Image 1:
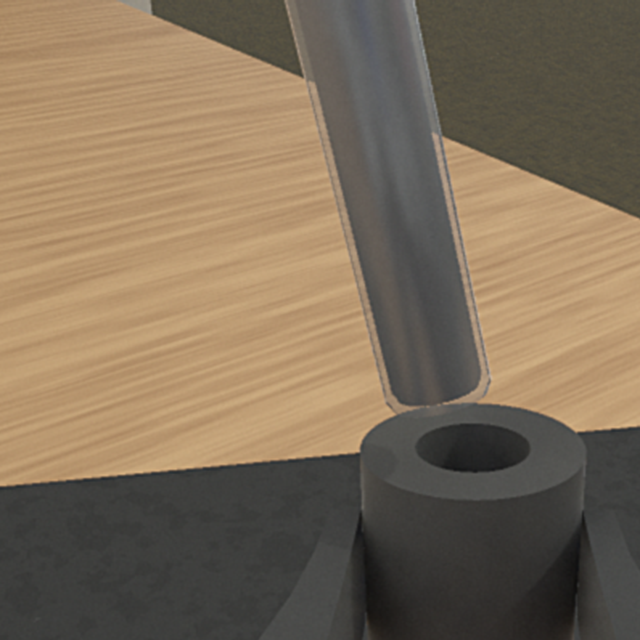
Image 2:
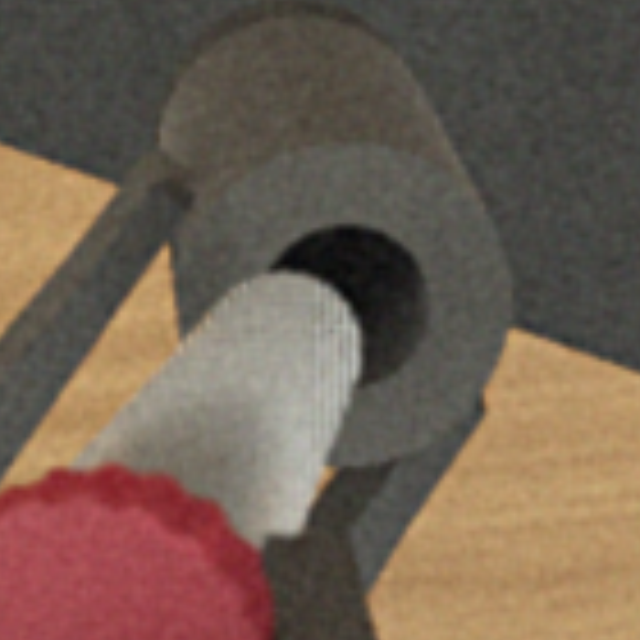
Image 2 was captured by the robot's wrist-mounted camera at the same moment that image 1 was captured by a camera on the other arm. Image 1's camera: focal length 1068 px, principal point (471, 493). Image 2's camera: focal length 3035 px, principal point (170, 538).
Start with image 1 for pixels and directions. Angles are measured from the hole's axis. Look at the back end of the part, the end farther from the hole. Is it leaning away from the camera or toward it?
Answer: Away

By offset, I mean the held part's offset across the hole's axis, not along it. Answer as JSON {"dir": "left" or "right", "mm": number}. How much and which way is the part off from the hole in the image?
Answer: {"dir": "left", "mm": 3}

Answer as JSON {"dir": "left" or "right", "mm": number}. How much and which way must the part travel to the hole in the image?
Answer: {"dir": "right", "mm": 3}

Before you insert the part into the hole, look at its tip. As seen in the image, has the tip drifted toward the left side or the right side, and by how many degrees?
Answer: The right side, 12 degrees

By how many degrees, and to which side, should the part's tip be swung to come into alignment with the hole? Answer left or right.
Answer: 12 degrees, left

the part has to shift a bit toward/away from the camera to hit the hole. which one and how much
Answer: away, 3 mm

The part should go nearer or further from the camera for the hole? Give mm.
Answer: Further, 3 mm.

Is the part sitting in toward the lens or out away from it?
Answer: in
